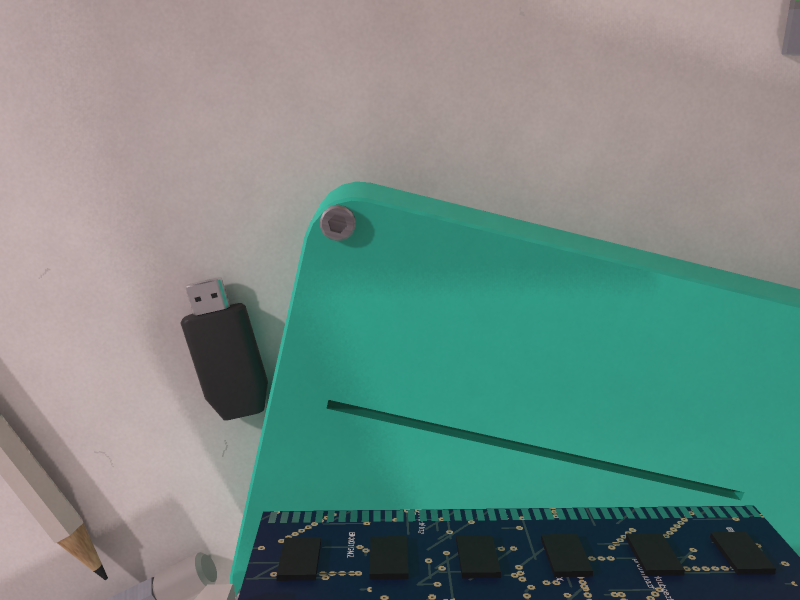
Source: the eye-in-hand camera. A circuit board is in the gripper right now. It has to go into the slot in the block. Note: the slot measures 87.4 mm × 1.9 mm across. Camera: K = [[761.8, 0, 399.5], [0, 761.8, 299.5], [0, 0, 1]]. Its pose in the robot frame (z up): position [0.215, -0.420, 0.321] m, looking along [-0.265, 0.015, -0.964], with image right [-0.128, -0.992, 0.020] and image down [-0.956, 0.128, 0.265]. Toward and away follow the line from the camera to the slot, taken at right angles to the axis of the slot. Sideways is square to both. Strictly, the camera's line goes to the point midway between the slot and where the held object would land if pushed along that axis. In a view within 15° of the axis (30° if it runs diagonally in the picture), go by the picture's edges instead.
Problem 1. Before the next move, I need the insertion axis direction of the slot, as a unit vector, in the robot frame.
[0.00, 0.00, -1.00]

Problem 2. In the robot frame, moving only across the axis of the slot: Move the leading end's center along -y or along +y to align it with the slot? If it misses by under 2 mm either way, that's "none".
-y

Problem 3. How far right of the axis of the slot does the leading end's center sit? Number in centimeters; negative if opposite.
-0.9

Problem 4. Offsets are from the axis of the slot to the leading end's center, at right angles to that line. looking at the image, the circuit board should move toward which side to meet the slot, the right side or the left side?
the right side

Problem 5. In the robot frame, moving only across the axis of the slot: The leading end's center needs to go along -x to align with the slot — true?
No

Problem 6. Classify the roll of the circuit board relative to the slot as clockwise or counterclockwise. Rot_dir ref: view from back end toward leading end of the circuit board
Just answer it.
Counterclockwise

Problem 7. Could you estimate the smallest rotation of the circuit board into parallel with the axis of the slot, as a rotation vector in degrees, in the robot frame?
[0, 0, 0]

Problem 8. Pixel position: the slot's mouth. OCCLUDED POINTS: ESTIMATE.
x=540, y=451

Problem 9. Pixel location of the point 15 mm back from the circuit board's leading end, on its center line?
x=524, y=562

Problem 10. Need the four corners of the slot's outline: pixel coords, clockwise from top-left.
x=337, y=401, x=736, y=490, x=733, y=498, x=335, y=410

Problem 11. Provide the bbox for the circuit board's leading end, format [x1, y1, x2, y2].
[275, 505, 741, 518]

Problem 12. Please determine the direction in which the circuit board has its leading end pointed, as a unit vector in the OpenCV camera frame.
[-0.02, -0.27, 0.96]

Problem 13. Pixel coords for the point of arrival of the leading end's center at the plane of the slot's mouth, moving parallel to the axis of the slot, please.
x=494, y=461

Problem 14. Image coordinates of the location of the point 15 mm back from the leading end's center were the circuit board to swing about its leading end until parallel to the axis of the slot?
x=524, y=562
